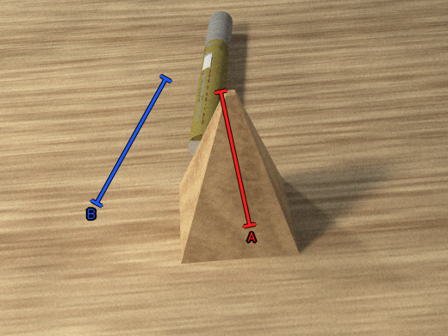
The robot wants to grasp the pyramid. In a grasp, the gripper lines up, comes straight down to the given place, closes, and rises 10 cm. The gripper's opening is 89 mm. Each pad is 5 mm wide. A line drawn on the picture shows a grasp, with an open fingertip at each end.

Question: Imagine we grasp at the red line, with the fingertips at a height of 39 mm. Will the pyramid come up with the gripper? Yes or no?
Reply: Yes
